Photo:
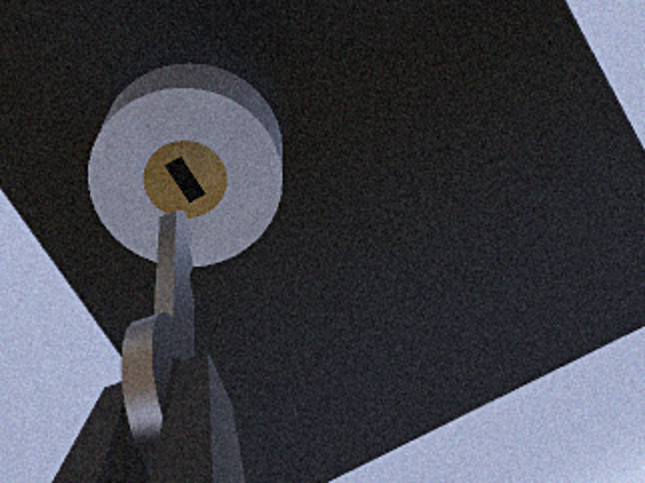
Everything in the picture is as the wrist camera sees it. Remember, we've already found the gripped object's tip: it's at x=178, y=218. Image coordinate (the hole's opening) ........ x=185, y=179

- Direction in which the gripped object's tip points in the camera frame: [-0.07, -0.43, 0.90]
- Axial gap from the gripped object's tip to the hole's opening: 11.4 mm
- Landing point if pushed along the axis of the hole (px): x=185, y=183
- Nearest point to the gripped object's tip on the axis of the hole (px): x=178, y=214
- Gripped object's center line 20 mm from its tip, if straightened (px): x=162, y=294
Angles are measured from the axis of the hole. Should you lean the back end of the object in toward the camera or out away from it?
toward
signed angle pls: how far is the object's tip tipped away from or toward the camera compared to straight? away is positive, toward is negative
-9°
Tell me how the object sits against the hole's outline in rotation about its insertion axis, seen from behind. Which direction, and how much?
Clockwise, 9 degrees
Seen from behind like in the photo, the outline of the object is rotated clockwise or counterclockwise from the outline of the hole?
clockwise
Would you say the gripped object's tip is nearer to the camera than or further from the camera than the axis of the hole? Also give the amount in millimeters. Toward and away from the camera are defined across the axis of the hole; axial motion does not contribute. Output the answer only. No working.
Further, 0.6 mm
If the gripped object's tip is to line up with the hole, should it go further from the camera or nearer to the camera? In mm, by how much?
Nearer, 0.6 mm
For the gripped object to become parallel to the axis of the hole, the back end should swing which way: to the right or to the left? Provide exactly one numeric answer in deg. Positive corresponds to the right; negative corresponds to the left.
-6
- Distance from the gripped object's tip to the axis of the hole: 0.6 mm
